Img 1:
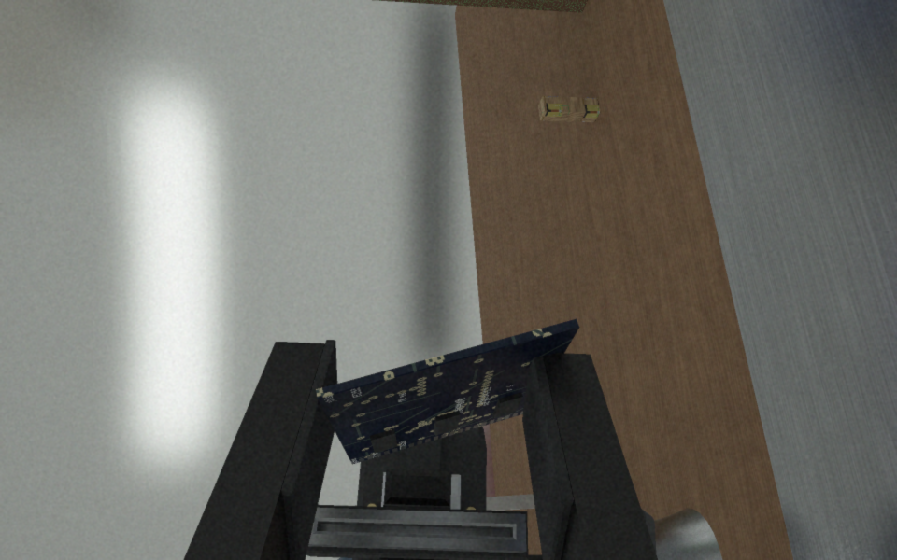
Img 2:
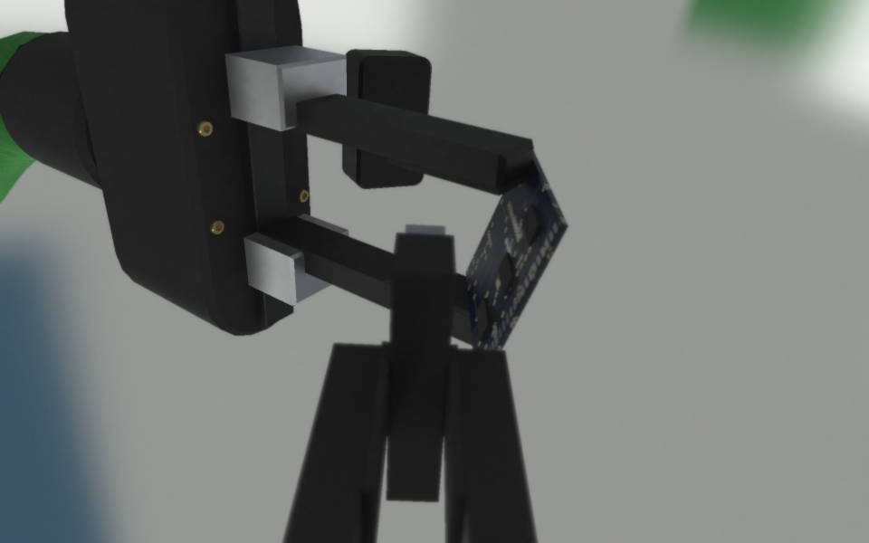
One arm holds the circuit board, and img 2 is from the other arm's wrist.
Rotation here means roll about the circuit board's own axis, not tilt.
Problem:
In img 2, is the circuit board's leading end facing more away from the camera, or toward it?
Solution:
Toward
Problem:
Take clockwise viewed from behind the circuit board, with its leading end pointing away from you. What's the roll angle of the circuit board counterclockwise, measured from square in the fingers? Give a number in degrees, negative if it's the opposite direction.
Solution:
18
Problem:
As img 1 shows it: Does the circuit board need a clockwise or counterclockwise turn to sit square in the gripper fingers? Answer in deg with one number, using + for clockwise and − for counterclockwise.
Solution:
18
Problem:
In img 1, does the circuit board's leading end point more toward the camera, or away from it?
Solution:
Away
